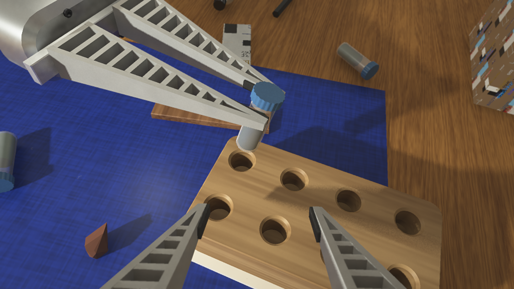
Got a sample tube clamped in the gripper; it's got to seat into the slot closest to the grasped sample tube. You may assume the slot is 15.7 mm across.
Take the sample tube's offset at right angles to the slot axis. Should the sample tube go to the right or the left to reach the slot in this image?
The left

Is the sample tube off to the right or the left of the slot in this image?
The right

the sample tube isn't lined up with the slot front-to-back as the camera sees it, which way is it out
back, away from the camera

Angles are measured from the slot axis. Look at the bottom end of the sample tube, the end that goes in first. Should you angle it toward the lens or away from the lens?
away

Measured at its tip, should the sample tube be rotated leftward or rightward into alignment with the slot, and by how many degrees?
Rightward, 14°

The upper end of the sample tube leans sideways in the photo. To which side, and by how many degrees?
Right, 14°
